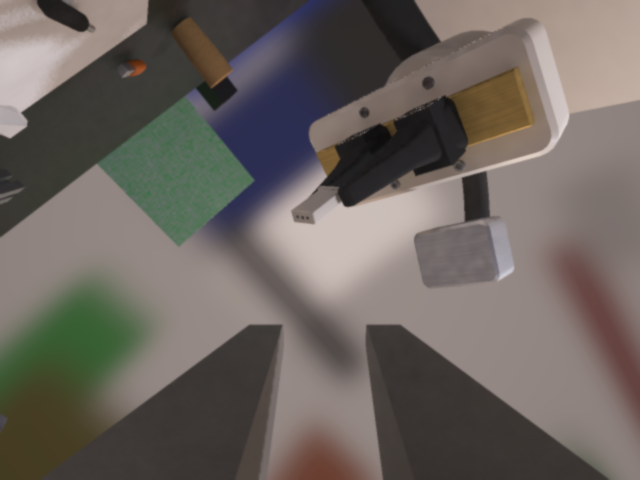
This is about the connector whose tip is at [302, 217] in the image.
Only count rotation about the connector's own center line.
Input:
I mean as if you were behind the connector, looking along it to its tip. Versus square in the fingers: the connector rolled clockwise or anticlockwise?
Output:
Anticlockwise

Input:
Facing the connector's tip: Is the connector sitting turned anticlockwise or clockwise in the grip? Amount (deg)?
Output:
Clockwise, 18°
